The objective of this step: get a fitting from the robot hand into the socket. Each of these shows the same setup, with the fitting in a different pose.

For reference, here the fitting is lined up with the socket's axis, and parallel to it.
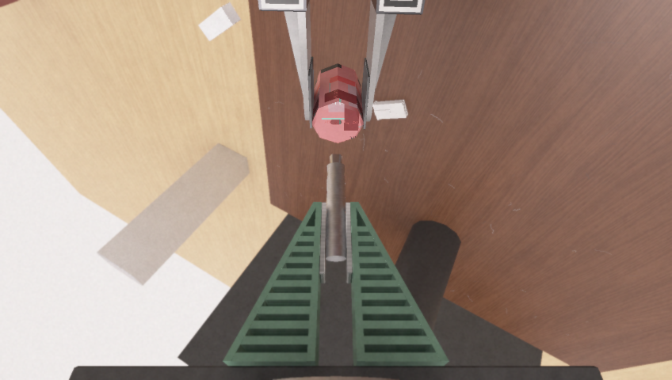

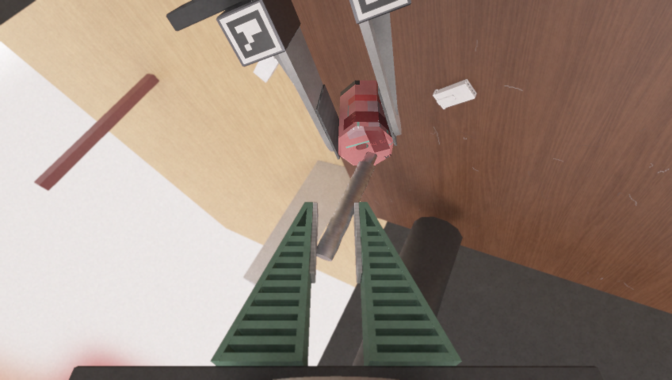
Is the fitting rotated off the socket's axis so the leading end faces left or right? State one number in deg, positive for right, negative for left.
22
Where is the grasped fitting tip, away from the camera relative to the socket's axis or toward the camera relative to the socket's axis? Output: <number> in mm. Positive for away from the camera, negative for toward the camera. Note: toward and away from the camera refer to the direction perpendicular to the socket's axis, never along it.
0.0
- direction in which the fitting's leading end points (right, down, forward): [0.40, -0.78, 0.47]

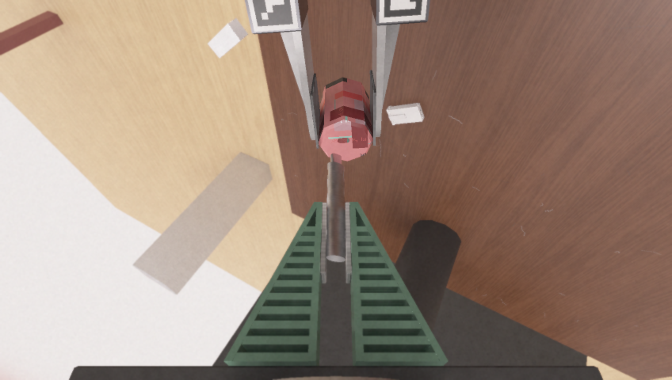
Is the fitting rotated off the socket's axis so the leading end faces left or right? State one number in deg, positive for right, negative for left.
0
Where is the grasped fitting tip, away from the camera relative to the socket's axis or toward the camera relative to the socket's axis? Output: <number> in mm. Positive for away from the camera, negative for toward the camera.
0.3
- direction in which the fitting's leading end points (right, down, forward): [0.00, -0.77, 0.63]

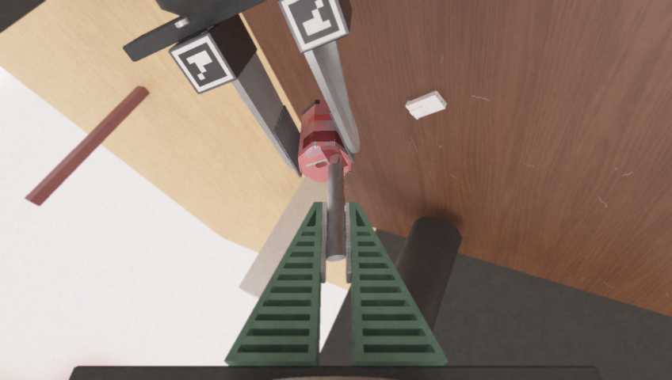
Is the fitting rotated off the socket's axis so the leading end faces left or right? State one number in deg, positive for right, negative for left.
0
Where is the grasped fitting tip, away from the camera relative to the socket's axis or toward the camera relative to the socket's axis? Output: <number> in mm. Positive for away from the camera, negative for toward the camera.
-5.3
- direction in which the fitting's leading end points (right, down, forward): [0.00, -0.77, 0.64]

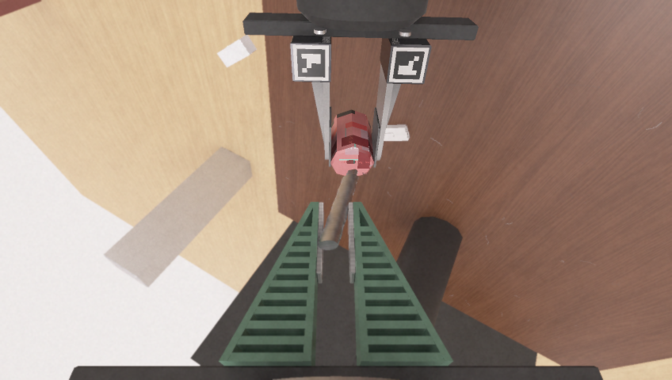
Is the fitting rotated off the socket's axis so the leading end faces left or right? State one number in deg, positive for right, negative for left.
11
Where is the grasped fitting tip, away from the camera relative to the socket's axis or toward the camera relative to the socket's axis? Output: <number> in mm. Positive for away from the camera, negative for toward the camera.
-24.5
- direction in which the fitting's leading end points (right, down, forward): [0.20, -0.53, 0.82]

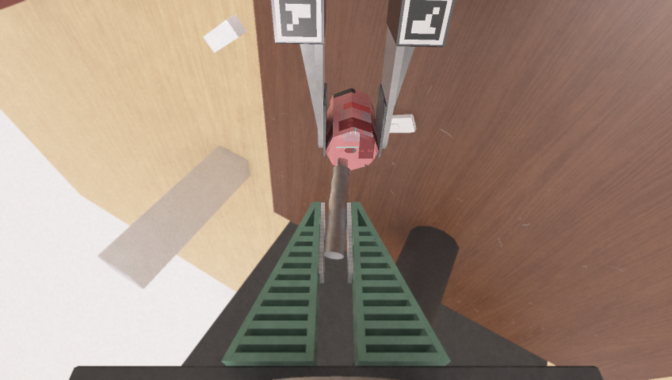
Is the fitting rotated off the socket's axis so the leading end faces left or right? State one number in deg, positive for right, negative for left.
4
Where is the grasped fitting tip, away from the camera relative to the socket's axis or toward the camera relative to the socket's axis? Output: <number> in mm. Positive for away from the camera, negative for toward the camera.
-3.0
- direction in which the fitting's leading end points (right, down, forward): [0.08, -0.71, 0.70]

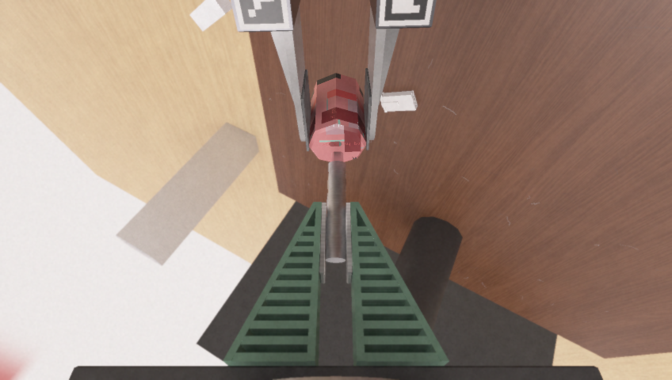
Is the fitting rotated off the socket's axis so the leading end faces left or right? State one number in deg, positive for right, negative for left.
1
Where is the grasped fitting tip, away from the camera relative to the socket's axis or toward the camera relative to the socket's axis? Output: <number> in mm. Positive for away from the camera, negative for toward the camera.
2.8
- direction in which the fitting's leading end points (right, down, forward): [0.02, -0.81, 0.59]

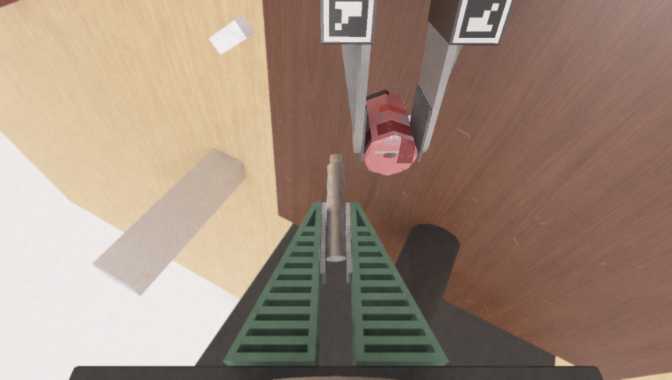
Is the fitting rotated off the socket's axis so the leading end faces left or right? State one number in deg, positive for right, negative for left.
2
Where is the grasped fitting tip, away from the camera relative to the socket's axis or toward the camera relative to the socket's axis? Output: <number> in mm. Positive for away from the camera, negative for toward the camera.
-5.1
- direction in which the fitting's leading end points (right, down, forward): [0.00, -0.77, 0.63]
